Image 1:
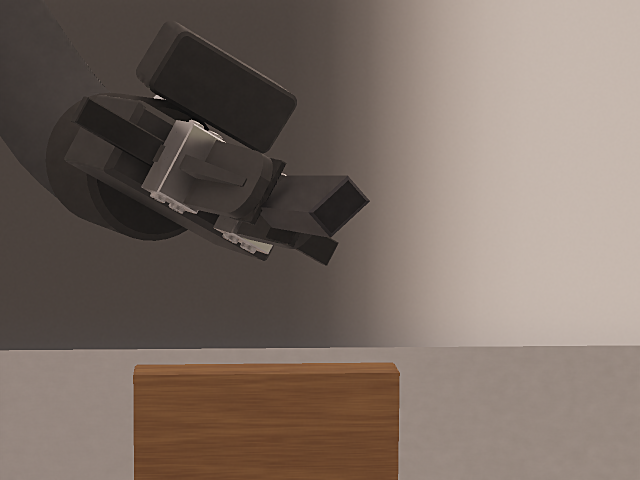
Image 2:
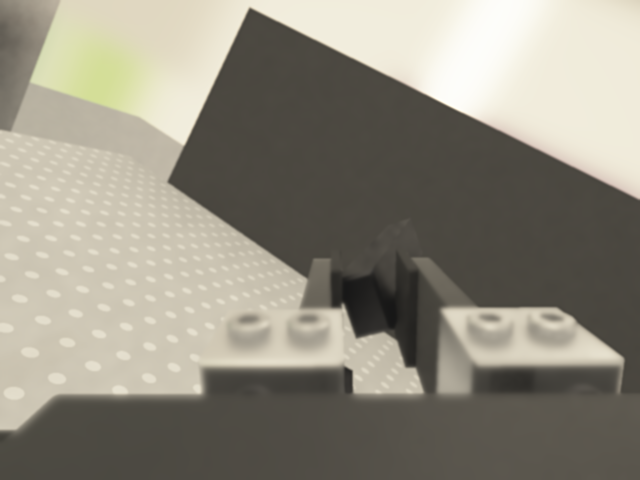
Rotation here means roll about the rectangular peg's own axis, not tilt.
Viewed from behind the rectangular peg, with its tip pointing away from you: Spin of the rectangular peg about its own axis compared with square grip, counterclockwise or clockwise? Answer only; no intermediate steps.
Counterclockwise
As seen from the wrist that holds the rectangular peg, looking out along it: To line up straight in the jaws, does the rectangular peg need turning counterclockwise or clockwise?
Clockwise
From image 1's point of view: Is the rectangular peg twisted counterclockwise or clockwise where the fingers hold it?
Clockwise
